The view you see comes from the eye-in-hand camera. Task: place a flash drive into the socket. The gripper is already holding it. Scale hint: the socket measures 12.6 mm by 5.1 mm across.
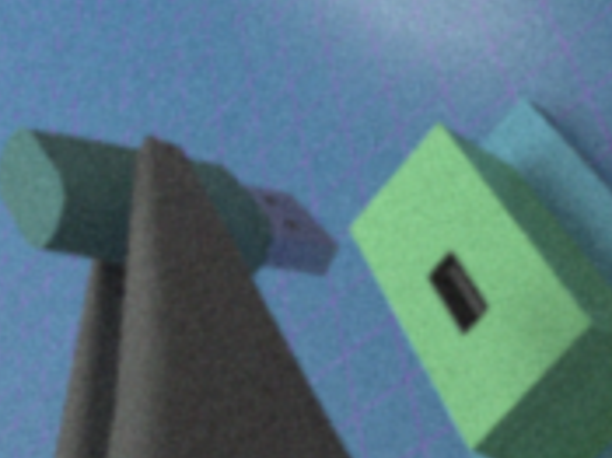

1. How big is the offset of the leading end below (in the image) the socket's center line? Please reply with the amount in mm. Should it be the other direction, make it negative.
+2.5

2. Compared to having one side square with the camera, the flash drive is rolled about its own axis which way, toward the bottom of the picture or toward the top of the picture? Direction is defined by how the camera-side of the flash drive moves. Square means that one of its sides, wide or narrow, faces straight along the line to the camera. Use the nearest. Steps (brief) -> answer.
Across its leading end, its midline runs from [300, 248] to [315, 218]
Square to the camera, that would run from [305, 251] to [310, 215]
So it's rolled about 29° toward the bottom of the picture
So: down

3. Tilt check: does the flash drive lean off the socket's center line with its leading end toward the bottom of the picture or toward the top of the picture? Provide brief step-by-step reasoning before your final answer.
Leading end at [308, 233]
30 mm back along its center line: [109, 199]
If it were straight, that would be at [113, 130]
The difference has a component of 62.1 px toward the bottom of the picture
At about 8.63 px/mm, that's 62.1 / 8.63 = 7.2 mm
Its rear end leans asin(7.2 / 30) = 14° that way, so its leading end points toward the top of the picture
So: up

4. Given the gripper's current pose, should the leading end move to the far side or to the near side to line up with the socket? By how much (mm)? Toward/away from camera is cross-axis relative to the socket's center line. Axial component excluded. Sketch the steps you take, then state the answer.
Leading end at [308, 233], socket at [457, 291]
Gap along the axis ≈ 29.6 mm
Pushed straight in, it lands at [479, 324]
Its miss has a component of 34.5 px to the near side
Scale that way ≈ 5.2 px/mm
Offset = 34.5 / 5.2 = 6.6 mm
So: 6.6 mm to the far side

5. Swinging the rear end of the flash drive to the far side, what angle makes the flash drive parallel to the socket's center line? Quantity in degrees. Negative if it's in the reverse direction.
+10

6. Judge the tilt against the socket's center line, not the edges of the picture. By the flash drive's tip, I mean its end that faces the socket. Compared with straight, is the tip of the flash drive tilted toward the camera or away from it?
The tip is tilted 10° away from the camera.

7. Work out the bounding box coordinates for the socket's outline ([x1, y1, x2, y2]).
[428, 250, 488, 335]

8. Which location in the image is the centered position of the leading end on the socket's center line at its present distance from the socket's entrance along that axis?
[291, 202]
